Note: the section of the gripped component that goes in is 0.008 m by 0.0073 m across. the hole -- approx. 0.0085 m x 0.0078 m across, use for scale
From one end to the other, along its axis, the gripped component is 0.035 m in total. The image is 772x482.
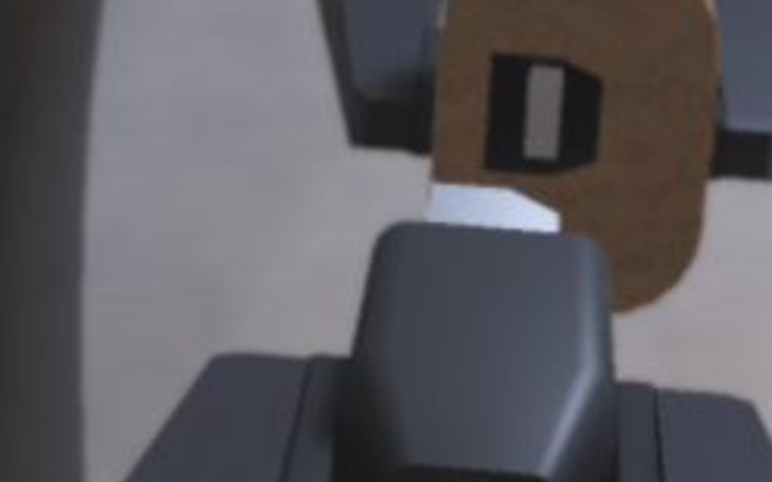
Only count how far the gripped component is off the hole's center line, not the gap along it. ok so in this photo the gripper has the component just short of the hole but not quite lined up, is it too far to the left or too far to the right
too far to the left

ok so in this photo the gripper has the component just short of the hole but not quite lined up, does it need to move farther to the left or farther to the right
farther to the right
